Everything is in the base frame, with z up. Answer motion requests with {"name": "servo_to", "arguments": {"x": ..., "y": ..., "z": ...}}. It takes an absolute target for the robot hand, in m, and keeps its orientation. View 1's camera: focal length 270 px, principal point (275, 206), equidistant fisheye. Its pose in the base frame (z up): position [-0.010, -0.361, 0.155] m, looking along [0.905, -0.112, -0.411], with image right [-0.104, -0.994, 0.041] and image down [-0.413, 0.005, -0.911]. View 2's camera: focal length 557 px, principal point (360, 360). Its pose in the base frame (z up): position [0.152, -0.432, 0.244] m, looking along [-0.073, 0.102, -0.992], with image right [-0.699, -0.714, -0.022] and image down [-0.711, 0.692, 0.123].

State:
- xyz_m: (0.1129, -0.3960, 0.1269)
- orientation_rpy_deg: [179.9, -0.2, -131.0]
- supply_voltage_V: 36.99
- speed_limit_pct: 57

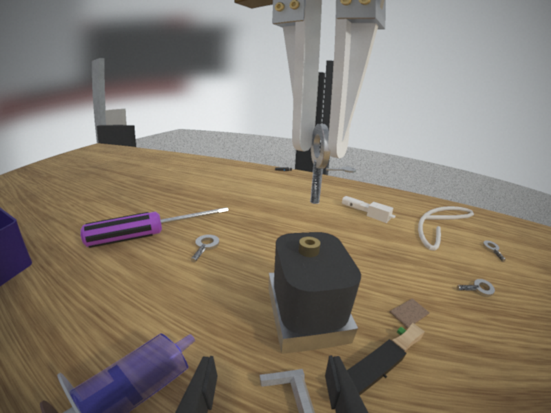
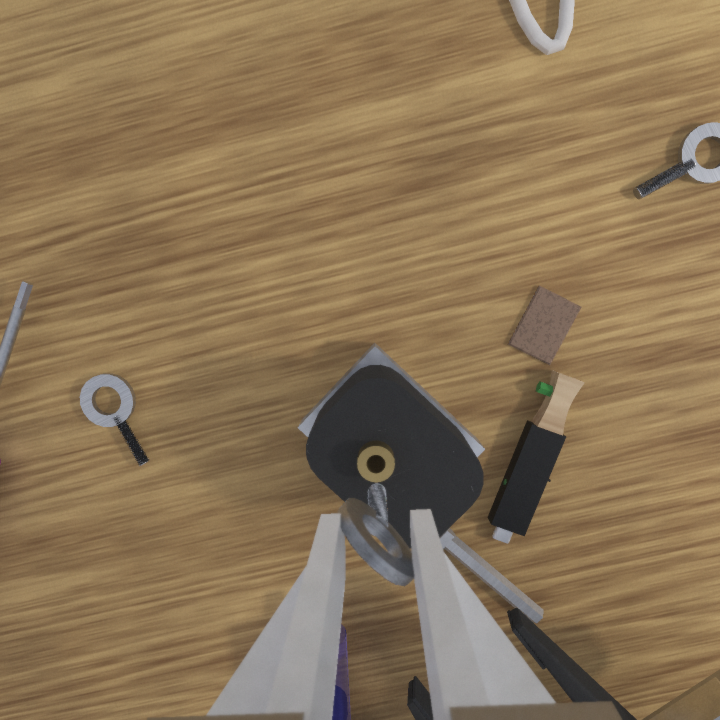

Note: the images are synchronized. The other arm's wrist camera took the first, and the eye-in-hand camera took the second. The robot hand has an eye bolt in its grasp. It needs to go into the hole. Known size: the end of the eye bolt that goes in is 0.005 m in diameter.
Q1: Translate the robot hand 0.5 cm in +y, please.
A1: {"name": "servo_to", "arguments": {"x": 0.1129, "y": -0.3910, "z": 0.1269}}
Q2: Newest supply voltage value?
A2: 36.99 V
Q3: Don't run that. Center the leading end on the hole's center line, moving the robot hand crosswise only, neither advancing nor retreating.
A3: {"name": "servo_to", "arguments": {"x": 0.1130, "y": -0.3959, "z": 0.1269}}
